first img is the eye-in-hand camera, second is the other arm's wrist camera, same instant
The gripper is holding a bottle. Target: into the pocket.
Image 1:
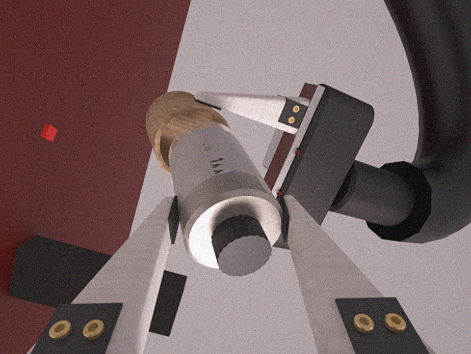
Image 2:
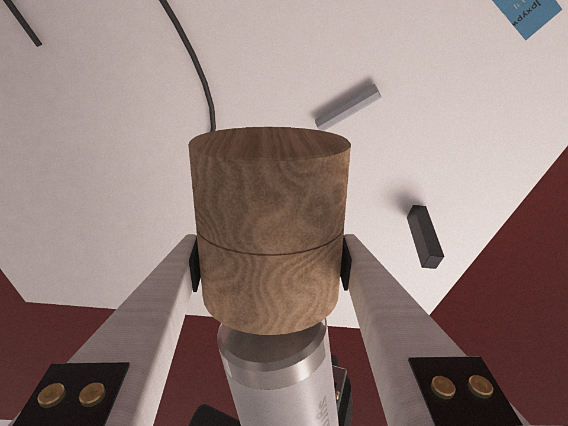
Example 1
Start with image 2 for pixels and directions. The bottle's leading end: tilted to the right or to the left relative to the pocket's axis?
left
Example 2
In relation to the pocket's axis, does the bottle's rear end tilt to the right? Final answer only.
yes
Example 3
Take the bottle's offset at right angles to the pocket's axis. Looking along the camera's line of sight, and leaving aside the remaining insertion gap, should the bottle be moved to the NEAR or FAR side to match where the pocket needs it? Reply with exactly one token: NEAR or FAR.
FAR
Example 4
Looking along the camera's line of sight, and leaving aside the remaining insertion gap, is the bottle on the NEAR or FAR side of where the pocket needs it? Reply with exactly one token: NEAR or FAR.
NEAR
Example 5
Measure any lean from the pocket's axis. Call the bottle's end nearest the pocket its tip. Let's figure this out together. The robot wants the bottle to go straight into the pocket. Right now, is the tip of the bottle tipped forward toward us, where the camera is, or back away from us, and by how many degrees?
Forward toward us, 2 degrees.
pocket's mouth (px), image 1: [195, 145]
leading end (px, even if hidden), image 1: [204, 153]
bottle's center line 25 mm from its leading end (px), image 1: [213, 175]
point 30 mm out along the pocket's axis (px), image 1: [208, 162]
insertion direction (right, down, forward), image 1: [-0.36, -0.41, 0.84]
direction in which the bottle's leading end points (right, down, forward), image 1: [-0.27, -0.53, 0.81]
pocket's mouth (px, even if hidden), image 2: [271, 288]
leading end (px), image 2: [270, 322]
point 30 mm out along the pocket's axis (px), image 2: [271, 349]
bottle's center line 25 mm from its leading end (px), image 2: [280, 367]
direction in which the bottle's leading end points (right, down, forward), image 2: [-0.14, -0.90, -0.42]
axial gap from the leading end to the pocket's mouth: 14 mm
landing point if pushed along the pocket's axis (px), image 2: [270, 292]
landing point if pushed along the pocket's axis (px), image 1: [198, 146]
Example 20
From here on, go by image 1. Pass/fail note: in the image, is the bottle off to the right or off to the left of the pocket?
Off to the right
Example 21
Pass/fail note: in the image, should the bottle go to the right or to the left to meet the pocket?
To the left
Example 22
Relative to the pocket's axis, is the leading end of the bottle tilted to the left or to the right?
right
